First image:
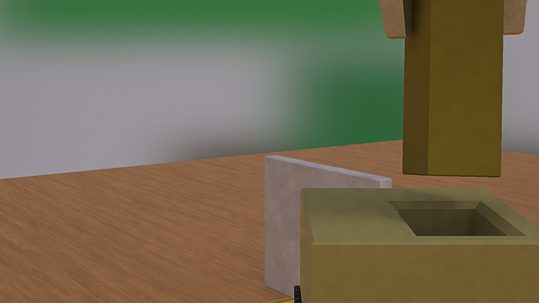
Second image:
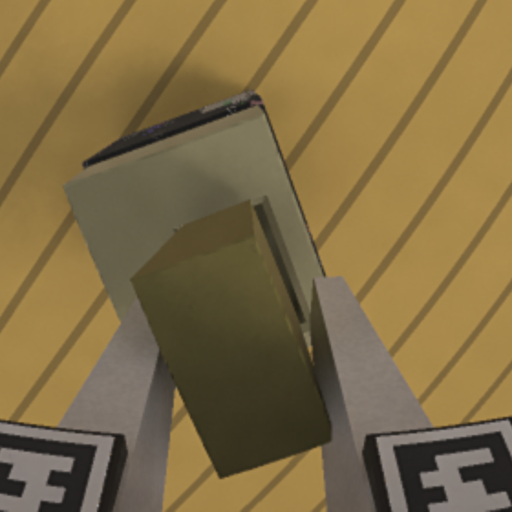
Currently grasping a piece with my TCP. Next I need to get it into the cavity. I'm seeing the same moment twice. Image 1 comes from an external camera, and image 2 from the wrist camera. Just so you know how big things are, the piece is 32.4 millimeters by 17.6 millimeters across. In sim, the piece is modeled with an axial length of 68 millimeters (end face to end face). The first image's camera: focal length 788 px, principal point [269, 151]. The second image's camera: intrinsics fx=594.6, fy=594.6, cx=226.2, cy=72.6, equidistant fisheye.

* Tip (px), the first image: [447, 175]
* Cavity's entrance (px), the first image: [450, 216]
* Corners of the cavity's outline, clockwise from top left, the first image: [396, 202], [474, 202], [515, 233], [421, 233]
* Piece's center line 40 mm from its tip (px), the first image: [450, 22]
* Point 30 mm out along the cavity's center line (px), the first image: [453, 98]
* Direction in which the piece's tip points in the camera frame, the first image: [-0.02, 1.00, -0.02]
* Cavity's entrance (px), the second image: [246, 281]
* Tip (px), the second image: [240, 272]
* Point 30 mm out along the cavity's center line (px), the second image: [250, 328]
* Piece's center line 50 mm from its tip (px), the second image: [238, 329]
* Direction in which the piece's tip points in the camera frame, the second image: [0.03, 0.14, 0.99]
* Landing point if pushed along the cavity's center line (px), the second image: [240, 260]
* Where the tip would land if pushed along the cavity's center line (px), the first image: [446, 211]
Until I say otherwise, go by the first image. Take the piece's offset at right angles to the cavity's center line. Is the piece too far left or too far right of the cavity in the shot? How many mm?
Left, 1.0 mm
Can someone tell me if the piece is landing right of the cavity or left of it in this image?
It's landing left of it.
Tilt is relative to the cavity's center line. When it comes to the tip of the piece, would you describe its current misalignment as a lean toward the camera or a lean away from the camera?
Toward
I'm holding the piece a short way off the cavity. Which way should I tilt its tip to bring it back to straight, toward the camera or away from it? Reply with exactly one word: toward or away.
away
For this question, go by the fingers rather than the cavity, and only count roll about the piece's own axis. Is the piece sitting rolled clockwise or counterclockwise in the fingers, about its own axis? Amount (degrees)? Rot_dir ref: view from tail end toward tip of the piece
Counterclockwise, 21°
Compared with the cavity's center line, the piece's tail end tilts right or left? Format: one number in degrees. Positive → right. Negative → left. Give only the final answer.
-1
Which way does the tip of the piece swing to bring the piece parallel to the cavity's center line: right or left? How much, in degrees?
Left, 1°
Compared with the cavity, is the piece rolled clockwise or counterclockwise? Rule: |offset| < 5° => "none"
none
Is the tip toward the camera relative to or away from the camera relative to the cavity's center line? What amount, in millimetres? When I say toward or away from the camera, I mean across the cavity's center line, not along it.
Away, 6.0 mm
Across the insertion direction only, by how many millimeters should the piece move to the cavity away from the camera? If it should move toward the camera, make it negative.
-6.0 mm
